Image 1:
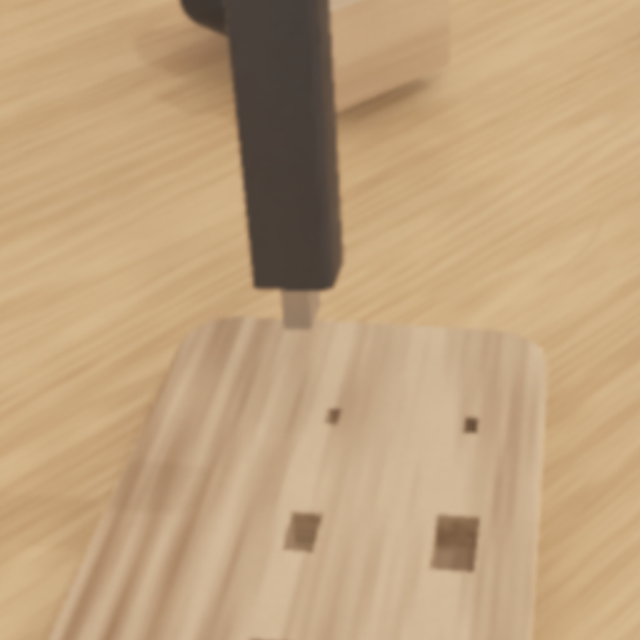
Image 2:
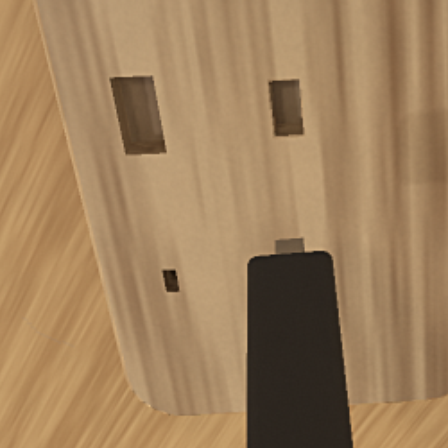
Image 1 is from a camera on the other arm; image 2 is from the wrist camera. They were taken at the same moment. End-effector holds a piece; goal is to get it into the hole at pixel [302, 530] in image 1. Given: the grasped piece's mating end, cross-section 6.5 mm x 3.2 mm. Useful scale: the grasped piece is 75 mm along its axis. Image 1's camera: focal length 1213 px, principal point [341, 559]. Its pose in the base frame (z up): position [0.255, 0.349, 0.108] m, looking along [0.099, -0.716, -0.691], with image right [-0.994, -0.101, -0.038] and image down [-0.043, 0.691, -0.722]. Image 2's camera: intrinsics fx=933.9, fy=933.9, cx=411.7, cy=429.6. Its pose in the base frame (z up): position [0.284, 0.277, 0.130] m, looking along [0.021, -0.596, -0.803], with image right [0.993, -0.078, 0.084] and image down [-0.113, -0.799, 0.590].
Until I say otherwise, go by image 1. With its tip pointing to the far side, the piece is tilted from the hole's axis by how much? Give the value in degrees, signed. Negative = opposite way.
-8
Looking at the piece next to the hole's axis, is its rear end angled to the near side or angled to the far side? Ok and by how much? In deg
far side, 8°
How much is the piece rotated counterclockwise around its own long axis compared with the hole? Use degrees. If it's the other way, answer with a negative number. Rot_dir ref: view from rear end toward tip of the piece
1
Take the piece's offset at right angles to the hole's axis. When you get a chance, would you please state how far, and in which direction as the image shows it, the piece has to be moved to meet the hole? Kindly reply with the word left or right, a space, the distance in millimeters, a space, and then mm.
left 2 mm
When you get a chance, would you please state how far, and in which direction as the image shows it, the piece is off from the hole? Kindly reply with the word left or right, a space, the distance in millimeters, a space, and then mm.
right 2 mm
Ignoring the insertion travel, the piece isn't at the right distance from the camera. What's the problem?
It's too far from the camera.
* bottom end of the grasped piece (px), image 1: [302, 318]
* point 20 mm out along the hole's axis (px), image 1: [291, 399]
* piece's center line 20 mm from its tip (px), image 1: [289, 144]
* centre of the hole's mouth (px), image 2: [286, 109]
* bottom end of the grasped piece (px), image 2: [292, 261]
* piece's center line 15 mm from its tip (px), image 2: [296, 343]
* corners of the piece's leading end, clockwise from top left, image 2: [274, 238], [303, 236], [308, 283], [281, 286]
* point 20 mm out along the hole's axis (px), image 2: [282, 164]
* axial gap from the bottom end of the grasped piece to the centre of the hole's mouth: 24 mm
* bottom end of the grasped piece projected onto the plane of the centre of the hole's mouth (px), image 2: [295, 181]
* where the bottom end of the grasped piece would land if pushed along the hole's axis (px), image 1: [314, 479]
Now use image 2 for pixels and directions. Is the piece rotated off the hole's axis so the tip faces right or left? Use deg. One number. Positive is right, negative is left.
-3
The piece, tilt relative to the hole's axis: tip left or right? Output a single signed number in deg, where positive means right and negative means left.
-3
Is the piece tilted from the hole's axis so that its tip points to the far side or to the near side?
near side
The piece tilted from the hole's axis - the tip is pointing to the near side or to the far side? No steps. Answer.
near side
